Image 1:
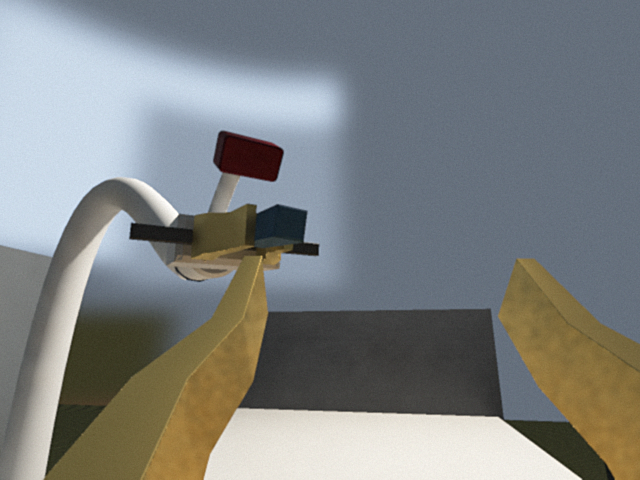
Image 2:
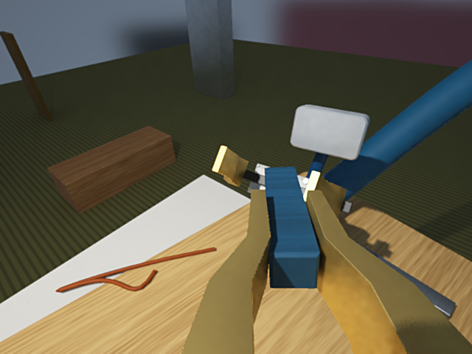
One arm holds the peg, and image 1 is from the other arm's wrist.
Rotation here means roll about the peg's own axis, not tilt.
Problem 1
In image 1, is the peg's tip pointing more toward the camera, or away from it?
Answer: Toward
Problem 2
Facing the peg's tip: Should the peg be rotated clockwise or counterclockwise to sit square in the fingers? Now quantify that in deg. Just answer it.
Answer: Counterclockwise, 4.0°
